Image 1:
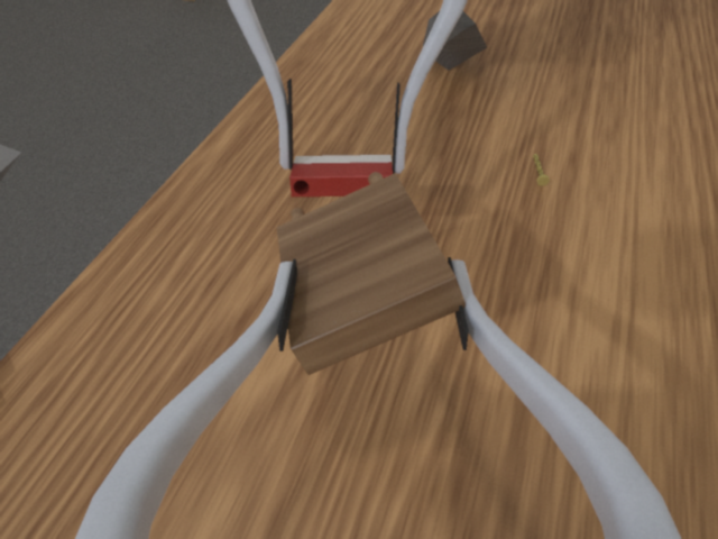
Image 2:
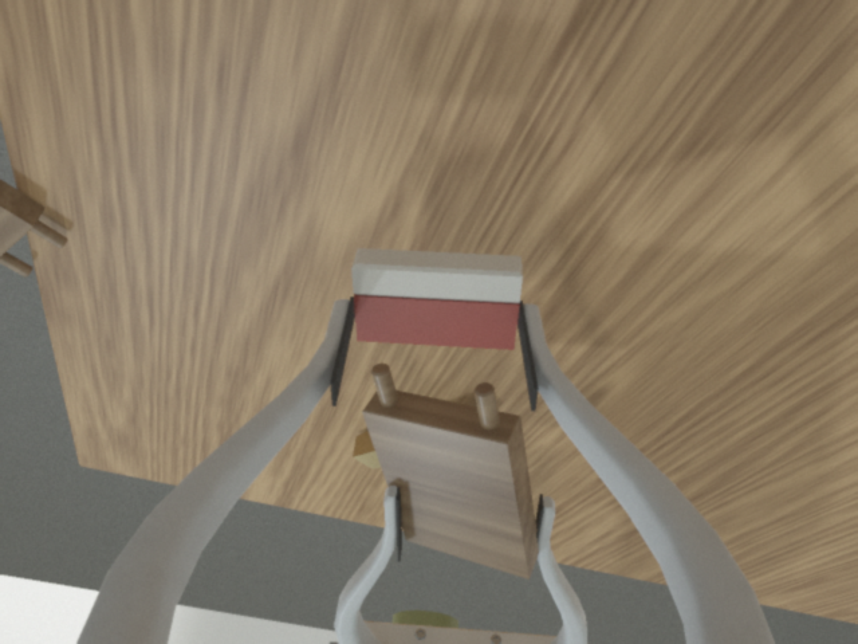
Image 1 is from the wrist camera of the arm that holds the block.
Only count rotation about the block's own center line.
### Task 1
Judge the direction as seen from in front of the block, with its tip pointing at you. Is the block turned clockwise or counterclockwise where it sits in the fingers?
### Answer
Clockwise

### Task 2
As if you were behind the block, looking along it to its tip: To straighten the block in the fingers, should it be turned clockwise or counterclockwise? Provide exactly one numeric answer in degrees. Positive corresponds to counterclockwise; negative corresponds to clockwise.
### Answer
-21

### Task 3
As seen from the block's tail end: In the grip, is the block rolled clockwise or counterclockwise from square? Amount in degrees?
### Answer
Counterclockwise, 21°

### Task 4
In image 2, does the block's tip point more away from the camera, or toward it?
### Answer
Toward

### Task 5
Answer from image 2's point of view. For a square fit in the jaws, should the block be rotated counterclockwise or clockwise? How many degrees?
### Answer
Counterclockwise, 21°
